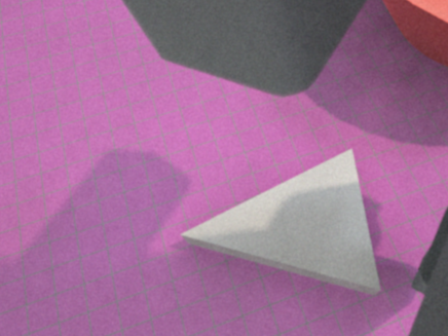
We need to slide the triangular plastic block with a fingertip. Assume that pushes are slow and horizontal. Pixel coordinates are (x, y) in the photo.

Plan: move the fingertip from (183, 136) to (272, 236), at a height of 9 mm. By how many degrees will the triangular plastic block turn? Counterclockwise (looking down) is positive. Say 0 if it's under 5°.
31
